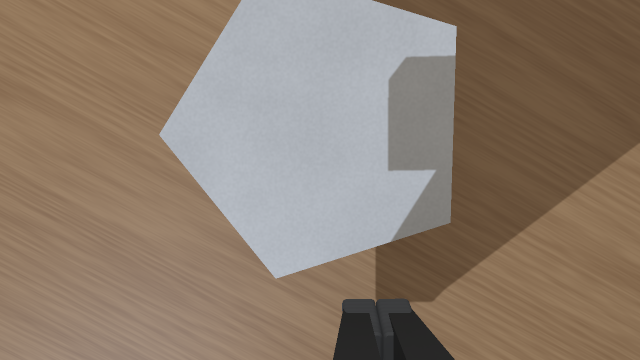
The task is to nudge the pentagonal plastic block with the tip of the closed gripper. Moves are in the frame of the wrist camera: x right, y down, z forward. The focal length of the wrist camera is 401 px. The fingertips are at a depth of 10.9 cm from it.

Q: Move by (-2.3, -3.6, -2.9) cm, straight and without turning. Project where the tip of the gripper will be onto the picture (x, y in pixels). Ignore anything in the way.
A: (280, 208)

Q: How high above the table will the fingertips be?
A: 3.9 cm

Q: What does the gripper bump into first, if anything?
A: The pentagonal plastic block
